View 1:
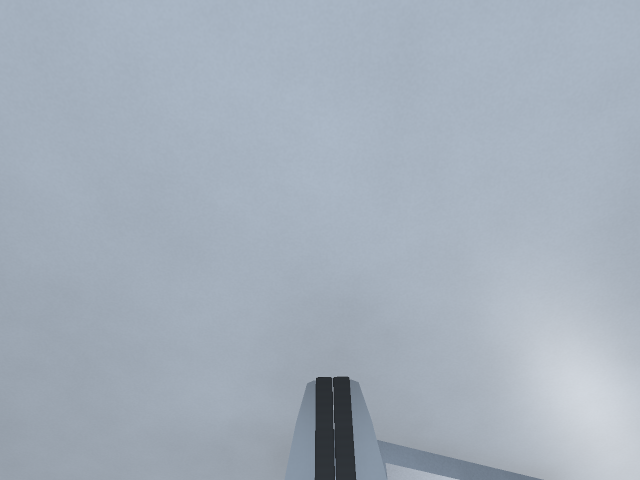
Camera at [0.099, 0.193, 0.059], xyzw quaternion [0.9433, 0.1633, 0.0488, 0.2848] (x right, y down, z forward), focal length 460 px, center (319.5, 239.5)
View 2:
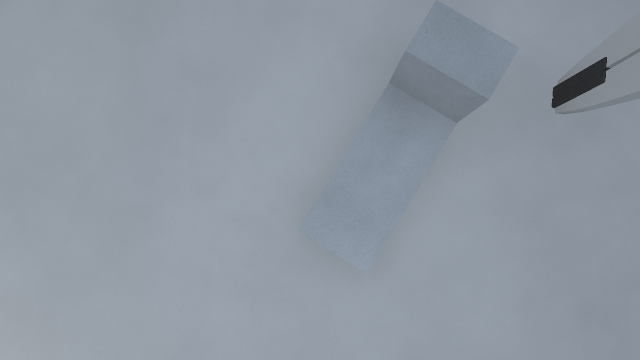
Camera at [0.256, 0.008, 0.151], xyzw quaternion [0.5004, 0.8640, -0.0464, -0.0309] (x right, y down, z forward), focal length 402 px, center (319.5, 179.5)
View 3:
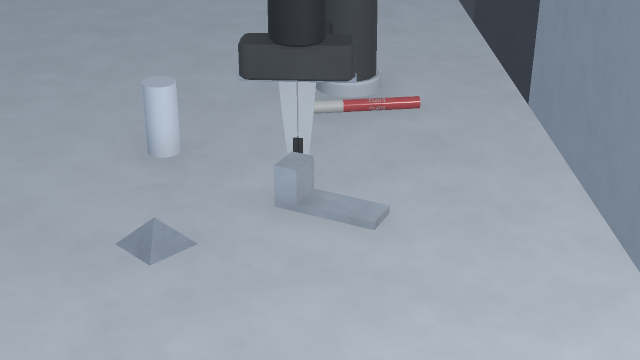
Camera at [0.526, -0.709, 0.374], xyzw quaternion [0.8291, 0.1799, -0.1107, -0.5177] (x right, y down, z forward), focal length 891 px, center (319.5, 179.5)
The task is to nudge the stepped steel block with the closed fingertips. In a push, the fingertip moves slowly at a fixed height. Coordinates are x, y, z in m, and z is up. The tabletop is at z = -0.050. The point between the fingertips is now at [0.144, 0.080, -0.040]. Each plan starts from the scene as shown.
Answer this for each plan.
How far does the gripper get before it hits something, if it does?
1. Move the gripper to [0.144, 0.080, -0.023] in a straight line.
All the way
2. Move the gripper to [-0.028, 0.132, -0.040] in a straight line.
All the way
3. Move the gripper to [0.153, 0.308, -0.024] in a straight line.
All the way
